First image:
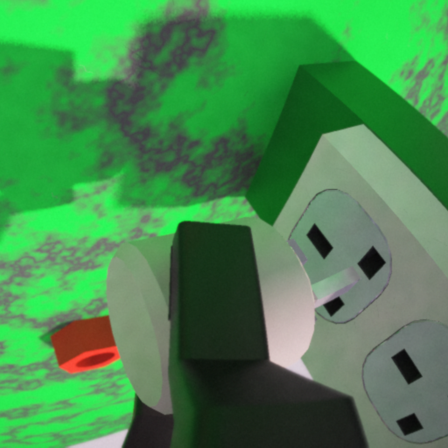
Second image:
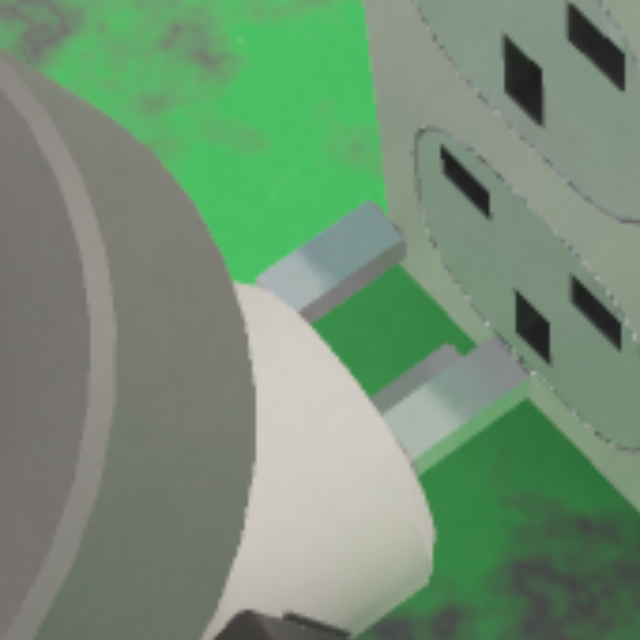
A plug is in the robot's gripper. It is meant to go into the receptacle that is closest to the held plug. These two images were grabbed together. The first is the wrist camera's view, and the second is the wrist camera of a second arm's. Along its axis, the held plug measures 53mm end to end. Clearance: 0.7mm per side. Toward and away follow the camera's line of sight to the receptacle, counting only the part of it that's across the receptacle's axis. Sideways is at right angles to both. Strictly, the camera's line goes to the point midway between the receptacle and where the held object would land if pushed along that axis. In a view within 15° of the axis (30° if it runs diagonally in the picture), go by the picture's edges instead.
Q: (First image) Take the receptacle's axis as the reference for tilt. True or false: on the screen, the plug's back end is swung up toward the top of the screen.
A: True
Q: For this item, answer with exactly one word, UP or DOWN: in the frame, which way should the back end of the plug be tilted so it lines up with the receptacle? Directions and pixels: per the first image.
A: DOWN
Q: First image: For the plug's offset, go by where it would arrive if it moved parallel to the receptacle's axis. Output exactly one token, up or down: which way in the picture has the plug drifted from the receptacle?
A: down
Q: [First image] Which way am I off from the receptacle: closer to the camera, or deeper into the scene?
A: Closer to the camera.
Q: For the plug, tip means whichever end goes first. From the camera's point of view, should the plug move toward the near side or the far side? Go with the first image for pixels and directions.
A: Toward the far side.
